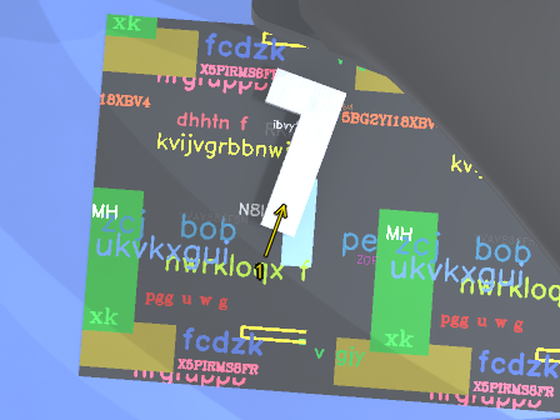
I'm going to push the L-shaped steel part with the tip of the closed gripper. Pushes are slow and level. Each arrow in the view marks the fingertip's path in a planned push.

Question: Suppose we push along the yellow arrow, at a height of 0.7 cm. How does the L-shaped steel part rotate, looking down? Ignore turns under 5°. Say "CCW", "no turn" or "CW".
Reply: no turn
